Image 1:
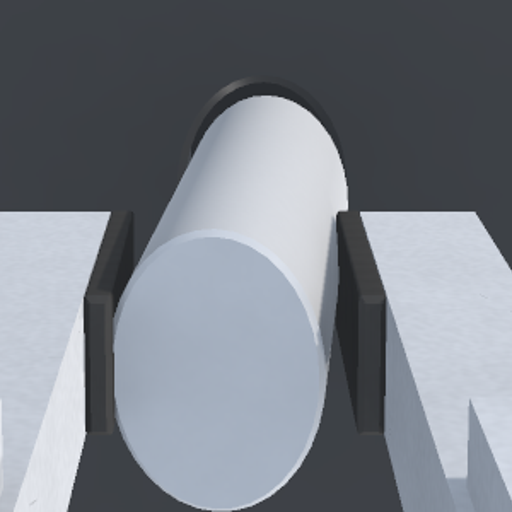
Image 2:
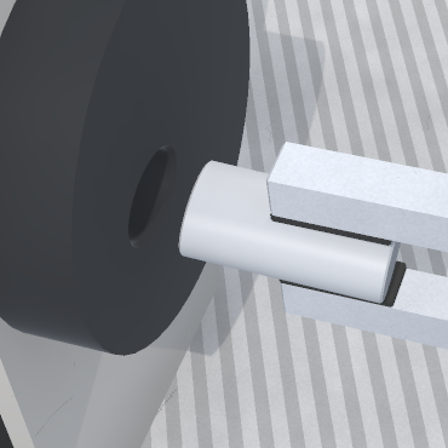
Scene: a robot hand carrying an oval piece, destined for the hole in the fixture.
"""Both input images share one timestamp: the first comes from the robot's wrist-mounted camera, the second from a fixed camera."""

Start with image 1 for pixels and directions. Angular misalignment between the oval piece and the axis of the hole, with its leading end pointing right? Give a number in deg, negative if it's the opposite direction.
+6.5

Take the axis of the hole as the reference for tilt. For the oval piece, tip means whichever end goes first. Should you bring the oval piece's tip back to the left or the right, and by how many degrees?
The left, 6.5°

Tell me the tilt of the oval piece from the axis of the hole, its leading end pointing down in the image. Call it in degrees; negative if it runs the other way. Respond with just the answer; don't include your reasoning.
-3.3

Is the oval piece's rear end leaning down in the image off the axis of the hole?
yes

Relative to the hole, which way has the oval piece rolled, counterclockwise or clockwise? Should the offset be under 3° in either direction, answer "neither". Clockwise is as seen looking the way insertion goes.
neither

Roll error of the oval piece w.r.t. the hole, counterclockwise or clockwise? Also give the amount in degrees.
counterclockwise, 1.0°

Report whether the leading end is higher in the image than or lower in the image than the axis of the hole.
higher

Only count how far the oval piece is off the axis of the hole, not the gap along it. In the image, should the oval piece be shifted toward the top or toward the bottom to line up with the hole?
Toward the bottom
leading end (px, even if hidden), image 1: [267, 201]
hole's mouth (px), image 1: [261, 186]
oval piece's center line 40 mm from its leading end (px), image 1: [224, 345]
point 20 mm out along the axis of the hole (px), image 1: [265, 232]
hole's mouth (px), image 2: [153, 196]
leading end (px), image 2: [195, 207]
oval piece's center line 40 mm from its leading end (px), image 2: [367, 248]
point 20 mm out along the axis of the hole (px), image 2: [235, 213]
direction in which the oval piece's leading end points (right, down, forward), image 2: [-0.97, -0.22, 0.09]
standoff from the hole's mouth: 0.011 m
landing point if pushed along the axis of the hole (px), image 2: [151, 197]
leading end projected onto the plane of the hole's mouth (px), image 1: [265, 178]

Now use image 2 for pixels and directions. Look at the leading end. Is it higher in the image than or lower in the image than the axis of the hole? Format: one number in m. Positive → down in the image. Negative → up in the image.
0.000
